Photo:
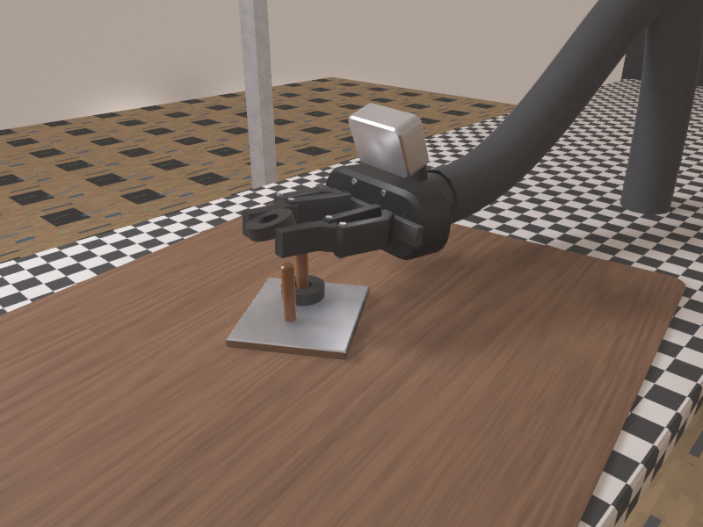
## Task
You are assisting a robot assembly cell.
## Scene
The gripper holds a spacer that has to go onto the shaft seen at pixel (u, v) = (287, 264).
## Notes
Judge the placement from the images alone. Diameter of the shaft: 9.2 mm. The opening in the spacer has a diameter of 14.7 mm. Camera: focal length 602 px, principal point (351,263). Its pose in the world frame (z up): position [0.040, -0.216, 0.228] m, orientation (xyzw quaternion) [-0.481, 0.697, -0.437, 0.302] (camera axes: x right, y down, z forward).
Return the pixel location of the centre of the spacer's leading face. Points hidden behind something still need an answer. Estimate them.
(272,231)

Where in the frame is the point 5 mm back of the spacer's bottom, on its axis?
(270,224)

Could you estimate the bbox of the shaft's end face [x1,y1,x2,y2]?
[281, 262, 292, 267]

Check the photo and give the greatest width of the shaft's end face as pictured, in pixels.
11

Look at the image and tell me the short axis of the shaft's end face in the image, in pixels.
5

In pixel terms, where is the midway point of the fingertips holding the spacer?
(261,233)

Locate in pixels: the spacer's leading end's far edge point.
(273,223)

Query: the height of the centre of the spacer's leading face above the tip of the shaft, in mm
20

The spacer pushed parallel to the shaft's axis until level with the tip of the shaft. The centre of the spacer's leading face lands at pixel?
(274,257)

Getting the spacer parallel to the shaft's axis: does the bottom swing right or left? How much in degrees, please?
15 degrees left

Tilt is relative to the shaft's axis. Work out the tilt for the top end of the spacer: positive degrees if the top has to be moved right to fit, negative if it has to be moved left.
+15°

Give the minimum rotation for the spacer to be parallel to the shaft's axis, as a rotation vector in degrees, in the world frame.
[14, -7, 0]

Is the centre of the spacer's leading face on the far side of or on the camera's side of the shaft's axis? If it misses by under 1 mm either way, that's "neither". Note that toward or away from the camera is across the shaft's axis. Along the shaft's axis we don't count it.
Far side

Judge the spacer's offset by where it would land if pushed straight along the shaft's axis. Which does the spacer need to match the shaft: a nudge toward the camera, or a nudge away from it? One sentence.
It needs a nudge toward the camera.

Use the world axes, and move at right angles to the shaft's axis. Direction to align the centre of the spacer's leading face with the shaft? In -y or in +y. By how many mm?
5 mm -y

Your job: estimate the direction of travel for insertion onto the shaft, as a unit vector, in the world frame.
[0.00, 0.00, -1.00]

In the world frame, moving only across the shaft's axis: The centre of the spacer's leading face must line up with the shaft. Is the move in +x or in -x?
-x

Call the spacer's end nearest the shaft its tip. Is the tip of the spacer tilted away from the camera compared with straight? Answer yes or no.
no
